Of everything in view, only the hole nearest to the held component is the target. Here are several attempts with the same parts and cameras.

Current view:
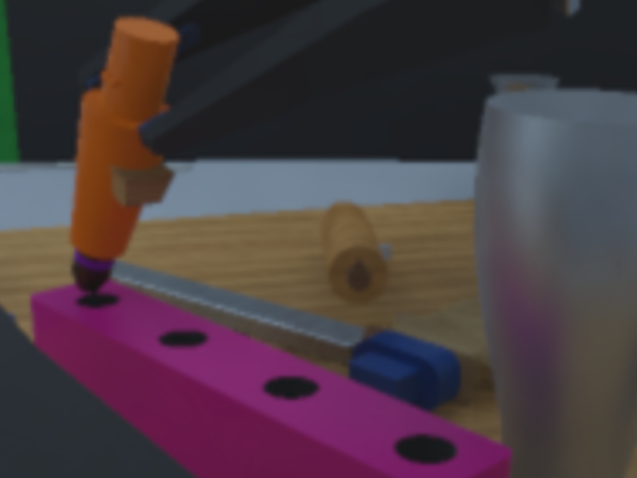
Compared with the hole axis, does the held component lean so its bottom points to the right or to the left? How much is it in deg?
left, 15°

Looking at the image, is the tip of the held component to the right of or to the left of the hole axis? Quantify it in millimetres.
left, 2.7 mm

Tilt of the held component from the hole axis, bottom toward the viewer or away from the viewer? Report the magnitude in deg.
away, 16°

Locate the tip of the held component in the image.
x=87, y=286

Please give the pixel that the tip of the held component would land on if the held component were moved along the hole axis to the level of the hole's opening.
x=88, y=295

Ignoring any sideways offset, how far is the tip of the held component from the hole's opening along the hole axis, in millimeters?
2.8 mm

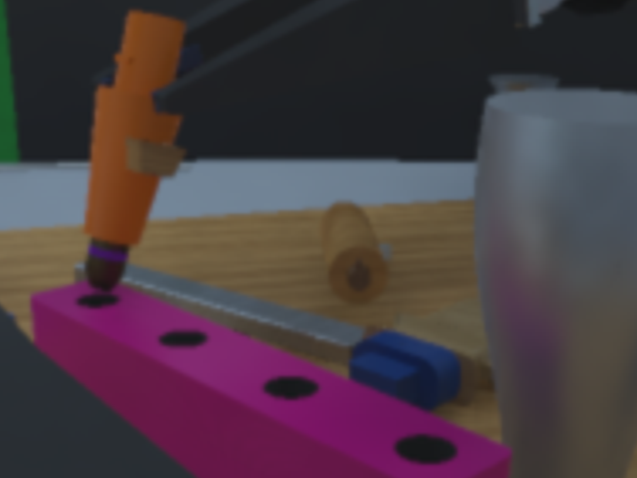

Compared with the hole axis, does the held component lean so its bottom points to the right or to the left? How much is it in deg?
left, 16°

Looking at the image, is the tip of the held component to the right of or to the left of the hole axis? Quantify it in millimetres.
right, 0.9 mm

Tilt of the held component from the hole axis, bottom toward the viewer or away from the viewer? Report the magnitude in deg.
toward, 7°

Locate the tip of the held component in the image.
x=100, y=288

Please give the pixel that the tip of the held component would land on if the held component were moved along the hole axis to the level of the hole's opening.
x=100, y=294

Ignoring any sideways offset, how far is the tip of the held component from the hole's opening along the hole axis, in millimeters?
1.9 mm

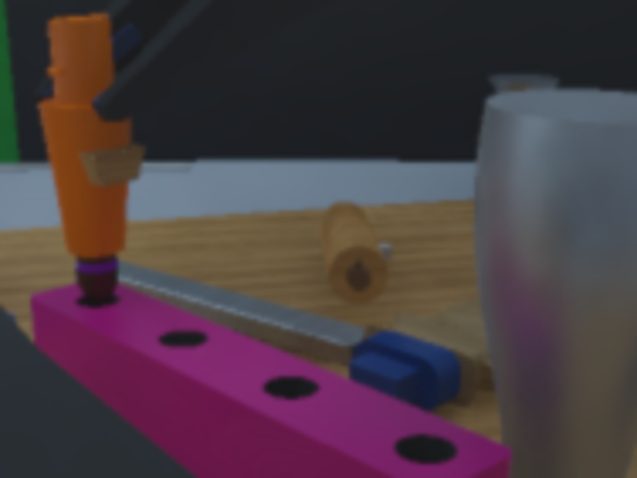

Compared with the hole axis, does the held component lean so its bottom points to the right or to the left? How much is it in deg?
0°

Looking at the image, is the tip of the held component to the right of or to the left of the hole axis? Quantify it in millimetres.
right, 0.4 mm

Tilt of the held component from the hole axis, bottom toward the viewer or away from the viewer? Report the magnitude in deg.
0°

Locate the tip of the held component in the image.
x=99, y=299

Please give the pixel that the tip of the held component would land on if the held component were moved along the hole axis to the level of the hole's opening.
x=99, y=300

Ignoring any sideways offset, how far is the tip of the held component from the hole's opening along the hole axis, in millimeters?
0.5 mm

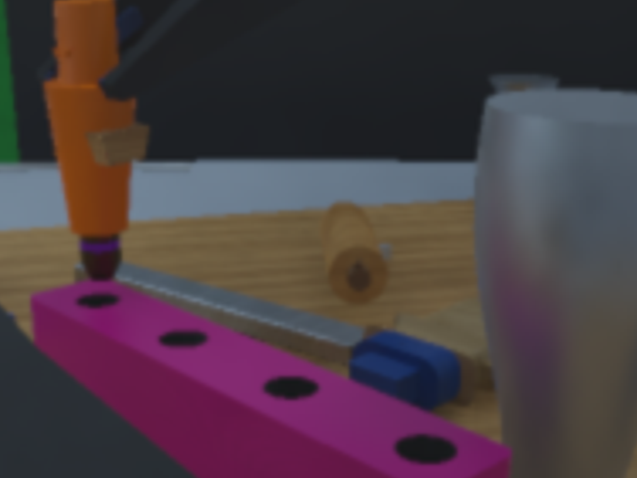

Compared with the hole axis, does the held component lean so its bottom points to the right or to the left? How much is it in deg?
0°

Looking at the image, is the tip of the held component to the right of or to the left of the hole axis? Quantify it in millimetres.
right, 1.5 mm

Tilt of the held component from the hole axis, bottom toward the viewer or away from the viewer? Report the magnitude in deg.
away, 1°

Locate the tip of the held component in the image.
x=102, y=277

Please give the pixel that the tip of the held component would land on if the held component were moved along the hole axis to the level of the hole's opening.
x=103, y=295

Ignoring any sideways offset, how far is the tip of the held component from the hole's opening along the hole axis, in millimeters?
5.4 mm

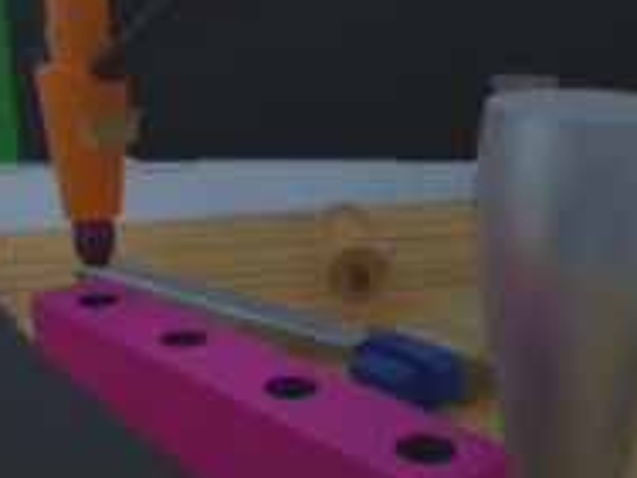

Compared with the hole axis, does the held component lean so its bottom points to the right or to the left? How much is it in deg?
0°

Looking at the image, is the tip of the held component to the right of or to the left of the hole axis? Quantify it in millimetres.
0.0 mm

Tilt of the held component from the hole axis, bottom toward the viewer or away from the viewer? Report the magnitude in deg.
0°

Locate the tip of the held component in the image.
x=95, y=265

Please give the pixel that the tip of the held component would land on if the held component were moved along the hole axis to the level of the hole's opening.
x=98, y=300

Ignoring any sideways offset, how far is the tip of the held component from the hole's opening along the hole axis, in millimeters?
10.5 mm

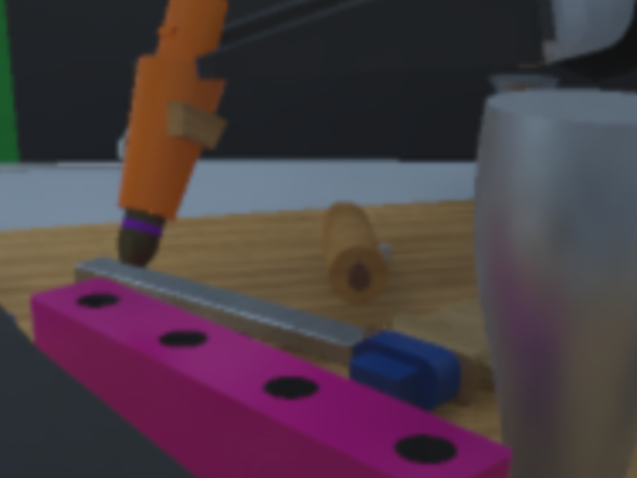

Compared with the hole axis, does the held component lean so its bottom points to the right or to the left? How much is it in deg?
left, 18°

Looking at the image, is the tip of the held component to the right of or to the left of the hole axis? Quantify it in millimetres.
right, 10.0 mm

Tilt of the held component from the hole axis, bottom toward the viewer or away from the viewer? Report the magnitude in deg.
toward, 19°

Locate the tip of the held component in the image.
x=132, y=265

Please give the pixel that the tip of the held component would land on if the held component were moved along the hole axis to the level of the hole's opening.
x=134, y=305

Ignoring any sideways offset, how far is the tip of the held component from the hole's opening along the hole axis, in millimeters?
11.4 mm

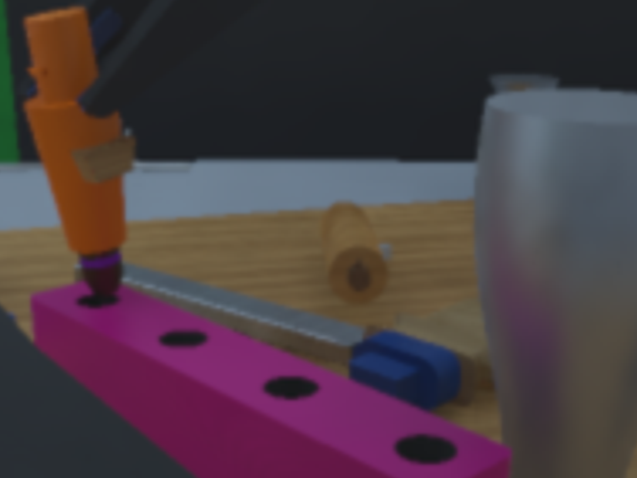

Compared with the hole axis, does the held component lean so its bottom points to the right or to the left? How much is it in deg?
right, 6°

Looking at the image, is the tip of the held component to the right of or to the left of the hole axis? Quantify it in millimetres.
right, 2.5 mm

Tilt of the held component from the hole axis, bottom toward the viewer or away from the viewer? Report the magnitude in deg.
away, 3°

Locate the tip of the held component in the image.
x=106, y=291

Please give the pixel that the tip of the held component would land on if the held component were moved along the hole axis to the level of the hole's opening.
x=107, y=301

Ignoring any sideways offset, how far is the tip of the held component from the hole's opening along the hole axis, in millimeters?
2.8 mm

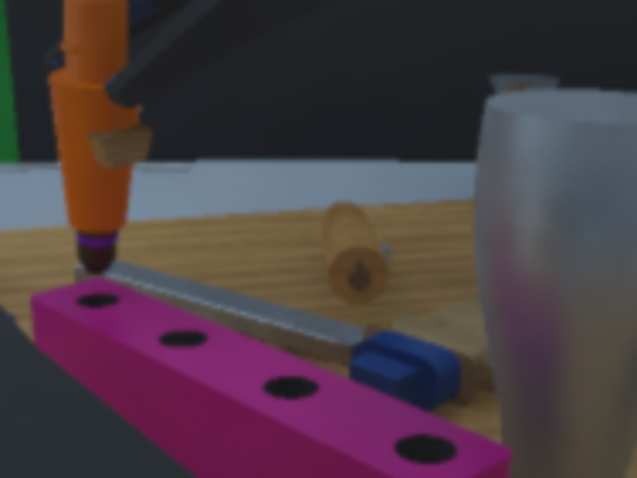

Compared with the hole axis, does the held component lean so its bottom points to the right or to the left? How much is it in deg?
left, 4°

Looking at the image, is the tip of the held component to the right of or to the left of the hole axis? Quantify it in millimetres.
right, 0.2 mm

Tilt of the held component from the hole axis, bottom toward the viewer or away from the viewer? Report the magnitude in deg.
away, 8°

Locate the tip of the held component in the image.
x=96, y=269

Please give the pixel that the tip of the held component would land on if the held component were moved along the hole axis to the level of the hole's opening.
x=98, y=295

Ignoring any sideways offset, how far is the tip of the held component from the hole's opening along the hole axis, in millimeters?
8.0 mm
